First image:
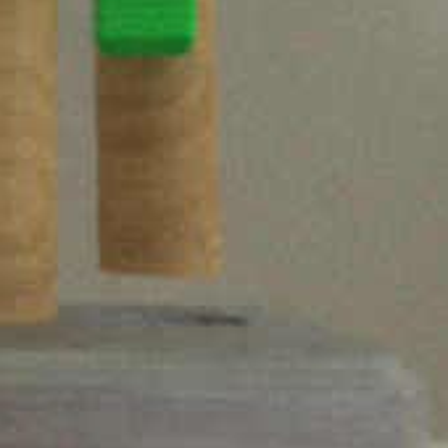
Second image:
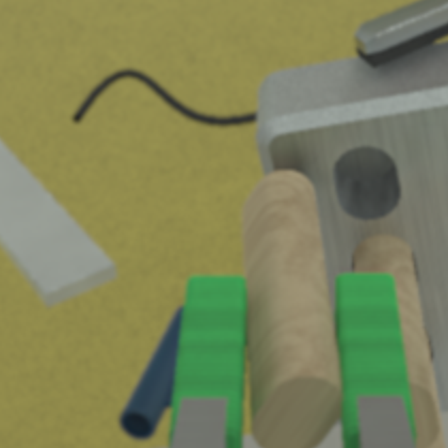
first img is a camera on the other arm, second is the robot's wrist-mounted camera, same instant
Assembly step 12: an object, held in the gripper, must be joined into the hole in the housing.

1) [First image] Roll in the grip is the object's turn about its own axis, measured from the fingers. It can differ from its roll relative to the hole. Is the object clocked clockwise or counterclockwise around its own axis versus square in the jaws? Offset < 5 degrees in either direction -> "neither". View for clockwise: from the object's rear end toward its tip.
Clockwise
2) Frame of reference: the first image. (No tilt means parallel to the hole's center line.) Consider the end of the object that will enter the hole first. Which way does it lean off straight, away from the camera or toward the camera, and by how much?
Away from the camera, 3.5°
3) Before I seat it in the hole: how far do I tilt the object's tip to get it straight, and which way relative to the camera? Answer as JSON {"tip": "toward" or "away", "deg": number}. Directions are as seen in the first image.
{"tip": "toward", "deg": 3.5}
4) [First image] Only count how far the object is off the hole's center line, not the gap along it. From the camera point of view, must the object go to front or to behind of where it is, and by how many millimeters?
To front, 14.4 mm
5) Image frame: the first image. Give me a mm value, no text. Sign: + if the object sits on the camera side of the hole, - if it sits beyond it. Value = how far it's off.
-14.4
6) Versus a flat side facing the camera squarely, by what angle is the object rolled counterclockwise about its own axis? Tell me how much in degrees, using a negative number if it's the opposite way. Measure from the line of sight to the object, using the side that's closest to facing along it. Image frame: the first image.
-32.0
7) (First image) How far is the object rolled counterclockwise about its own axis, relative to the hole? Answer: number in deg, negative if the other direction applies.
-41.6
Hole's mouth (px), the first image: (170, 319)
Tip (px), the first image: (158, 270)
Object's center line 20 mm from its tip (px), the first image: (153, 87)
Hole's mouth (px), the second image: (366, 183)
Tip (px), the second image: (277, 204)
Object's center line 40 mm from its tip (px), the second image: (294, 387)
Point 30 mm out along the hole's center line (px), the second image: (380, 305)
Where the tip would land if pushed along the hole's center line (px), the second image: (278, 191)
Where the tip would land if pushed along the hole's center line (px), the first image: (158, 304)
